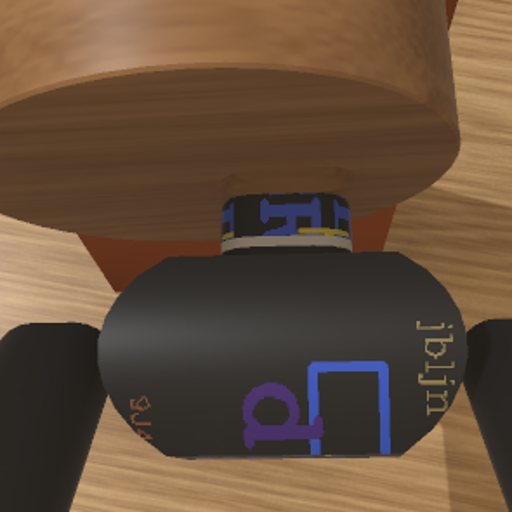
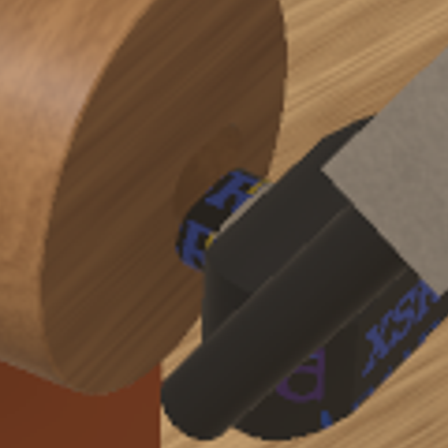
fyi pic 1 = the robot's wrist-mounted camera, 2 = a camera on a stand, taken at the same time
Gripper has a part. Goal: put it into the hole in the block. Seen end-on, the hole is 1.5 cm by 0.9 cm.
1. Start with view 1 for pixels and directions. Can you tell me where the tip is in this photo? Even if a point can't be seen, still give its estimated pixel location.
[285, 202]
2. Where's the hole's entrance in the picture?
[287, 181]
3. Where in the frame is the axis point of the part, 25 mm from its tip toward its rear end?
[288, 425]
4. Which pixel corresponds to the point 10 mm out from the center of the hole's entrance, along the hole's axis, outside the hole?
[292, 270]
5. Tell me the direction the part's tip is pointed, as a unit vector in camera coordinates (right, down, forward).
[-0.01, -0.97, 0.25]
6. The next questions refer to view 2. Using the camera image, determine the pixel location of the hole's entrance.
[207, 173]
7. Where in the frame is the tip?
[210, 214]
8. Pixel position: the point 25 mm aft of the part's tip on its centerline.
[389, 299]
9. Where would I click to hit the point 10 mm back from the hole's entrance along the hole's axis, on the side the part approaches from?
[280, 200]
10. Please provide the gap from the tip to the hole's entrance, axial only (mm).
1 mm
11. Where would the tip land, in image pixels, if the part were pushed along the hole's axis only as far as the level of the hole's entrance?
[205, 212]
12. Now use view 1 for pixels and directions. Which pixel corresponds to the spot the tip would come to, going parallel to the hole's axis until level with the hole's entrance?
[285, 197]
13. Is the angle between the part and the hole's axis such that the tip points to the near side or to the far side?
Near side
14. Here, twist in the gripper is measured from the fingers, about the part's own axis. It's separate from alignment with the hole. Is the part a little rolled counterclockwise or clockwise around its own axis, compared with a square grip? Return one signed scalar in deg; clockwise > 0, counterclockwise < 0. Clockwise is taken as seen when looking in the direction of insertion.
-4
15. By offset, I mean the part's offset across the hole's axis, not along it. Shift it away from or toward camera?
Toward
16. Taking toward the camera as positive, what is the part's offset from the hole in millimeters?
-6 mm
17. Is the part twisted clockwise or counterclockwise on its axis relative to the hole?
Counterclockwise
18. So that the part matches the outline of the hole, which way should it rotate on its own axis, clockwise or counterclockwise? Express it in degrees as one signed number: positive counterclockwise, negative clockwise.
-4
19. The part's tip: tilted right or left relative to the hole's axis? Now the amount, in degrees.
Right, 3 deg
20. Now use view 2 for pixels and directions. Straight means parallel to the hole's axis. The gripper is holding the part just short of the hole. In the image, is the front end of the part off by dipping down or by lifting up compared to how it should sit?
up
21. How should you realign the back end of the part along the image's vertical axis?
Tilt it up
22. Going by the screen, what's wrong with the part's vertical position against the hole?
It's low
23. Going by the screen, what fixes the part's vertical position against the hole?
Bring it higher
